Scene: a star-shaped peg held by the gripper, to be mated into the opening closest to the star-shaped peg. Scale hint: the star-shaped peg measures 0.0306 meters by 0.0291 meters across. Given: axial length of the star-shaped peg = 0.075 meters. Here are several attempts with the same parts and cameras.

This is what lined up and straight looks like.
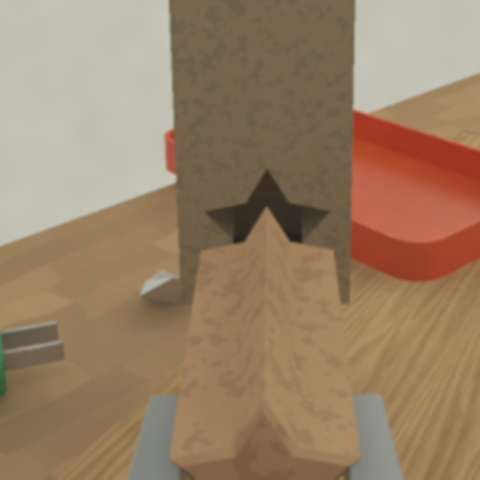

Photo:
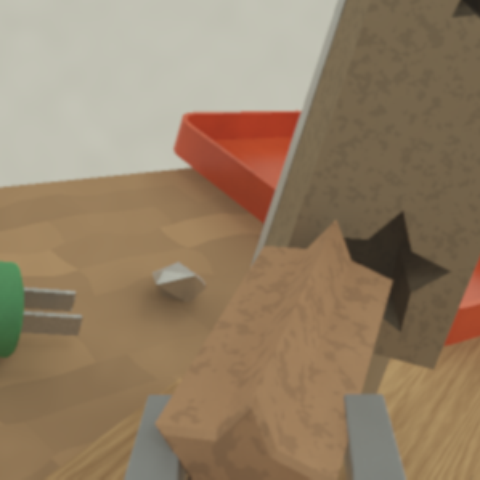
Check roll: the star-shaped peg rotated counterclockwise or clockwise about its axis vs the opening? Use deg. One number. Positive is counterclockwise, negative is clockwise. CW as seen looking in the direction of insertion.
7
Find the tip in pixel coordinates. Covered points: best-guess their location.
[324, 280]
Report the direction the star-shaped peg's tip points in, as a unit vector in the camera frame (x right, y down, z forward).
[0.24, -0.26, 0.93]

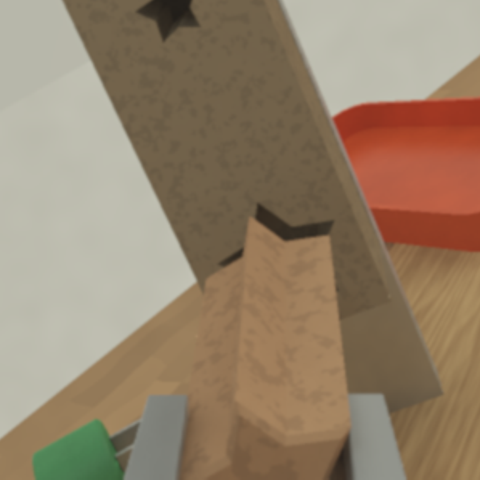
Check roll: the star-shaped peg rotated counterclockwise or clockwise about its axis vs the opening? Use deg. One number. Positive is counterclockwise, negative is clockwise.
-1
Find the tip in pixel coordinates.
[275, 273]
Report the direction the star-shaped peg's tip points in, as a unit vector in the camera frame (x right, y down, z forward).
[0.02, -0.28, 0.96]

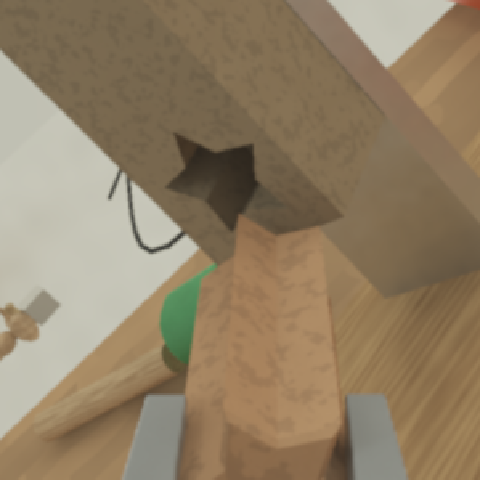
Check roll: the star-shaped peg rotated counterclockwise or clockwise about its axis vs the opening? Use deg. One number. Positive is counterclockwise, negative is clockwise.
-13
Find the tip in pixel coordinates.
[269, 267]
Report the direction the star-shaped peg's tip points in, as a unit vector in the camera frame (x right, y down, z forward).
[0.01, -0.31, 0.95]

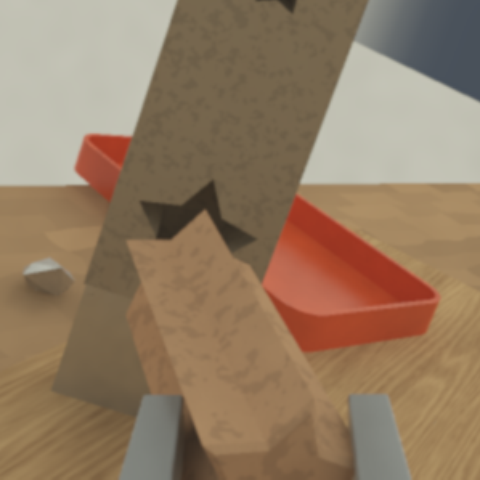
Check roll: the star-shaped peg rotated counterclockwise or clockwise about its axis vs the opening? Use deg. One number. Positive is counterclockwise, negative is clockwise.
-1
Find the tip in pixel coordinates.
[181, 269]
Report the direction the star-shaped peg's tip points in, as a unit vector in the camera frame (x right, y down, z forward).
[-0.29, -0.31, 0.90]

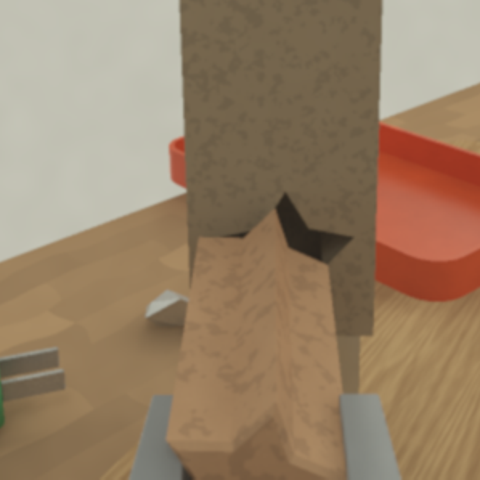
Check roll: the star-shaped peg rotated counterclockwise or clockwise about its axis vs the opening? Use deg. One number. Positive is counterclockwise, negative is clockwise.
-14
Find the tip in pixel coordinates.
[258, 267]
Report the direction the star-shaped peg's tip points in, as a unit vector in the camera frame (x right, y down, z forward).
[0.01, -0.31, 0.95]

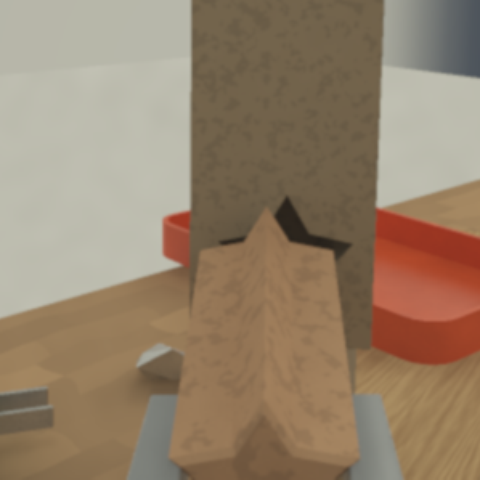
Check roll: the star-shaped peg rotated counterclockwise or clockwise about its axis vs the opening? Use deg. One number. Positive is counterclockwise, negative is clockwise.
1
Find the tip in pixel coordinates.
[266, 267]
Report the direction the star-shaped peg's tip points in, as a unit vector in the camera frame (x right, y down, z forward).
[0.01, -0.31, 0.95]

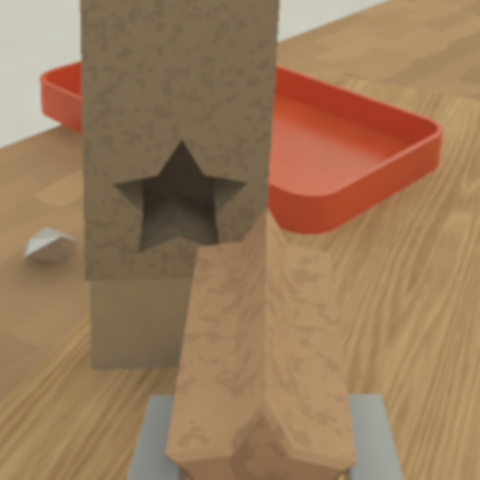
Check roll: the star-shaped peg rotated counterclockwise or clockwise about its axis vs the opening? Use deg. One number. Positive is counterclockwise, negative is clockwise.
0
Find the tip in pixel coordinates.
[263, 267]
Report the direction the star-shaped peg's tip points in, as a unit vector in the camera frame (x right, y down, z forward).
[0.01, -0.31, 0.95]
